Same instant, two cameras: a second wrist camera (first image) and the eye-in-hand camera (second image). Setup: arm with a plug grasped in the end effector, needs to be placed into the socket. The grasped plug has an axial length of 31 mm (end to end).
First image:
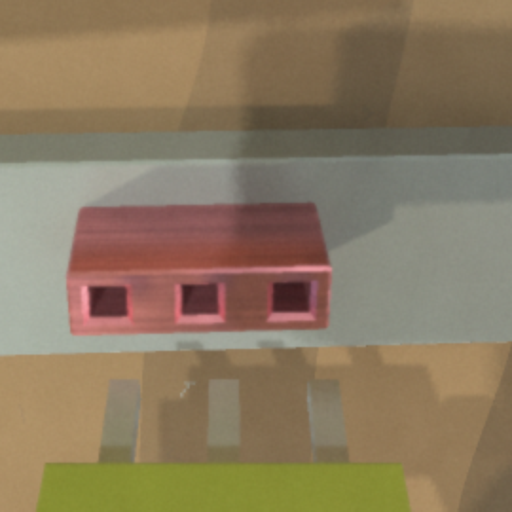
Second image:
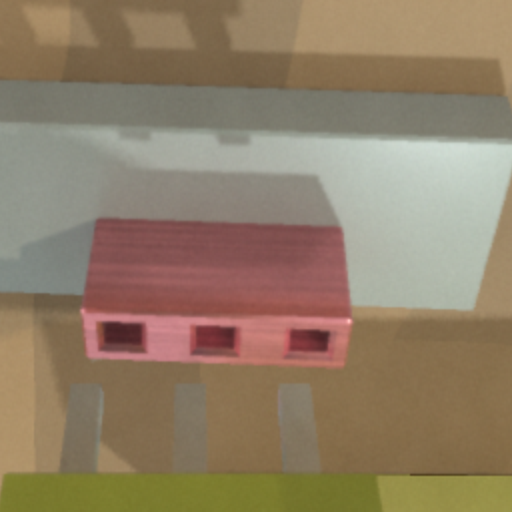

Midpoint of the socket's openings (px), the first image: (200, 303)
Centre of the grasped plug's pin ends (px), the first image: (224, 389)
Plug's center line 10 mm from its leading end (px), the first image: (223, 462)
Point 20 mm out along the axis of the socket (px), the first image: (203, 421)
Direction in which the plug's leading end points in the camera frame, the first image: [0.00, -0.50, 0.87]
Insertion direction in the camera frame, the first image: [-0.04, -0.40, 0.92]
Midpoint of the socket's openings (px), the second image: (215, 341)
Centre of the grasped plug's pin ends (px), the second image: (190, 394)
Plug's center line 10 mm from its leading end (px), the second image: (190, 472)
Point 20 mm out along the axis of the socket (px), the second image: (210, 495)
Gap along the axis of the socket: 10.6 mm
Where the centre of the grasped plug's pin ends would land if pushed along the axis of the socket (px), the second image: (194, 318)
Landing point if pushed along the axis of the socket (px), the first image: (220, 330)
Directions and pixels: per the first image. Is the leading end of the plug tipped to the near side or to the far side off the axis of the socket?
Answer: Near side
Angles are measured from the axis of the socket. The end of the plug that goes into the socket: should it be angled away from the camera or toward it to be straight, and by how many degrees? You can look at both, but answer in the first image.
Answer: Away from the camera, 6°
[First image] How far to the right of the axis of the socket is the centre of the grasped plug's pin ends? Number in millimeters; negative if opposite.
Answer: 2.6
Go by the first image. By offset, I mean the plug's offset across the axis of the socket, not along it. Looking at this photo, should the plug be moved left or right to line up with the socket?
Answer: It should be moved left.
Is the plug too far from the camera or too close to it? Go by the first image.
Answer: Too far from the camera, by 4.6 mm.
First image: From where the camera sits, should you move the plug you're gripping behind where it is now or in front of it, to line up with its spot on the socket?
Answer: In front
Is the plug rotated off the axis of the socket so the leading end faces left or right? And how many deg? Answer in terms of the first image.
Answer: 3° right
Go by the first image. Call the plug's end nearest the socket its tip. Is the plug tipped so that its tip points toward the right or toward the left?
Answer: Its tip points toward the right.
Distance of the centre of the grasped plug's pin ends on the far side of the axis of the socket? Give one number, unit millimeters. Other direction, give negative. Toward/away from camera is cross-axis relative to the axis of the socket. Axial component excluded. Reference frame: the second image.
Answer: -4.5
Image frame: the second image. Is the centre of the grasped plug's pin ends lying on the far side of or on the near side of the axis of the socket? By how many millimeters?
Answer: 4.5 mm to the near side
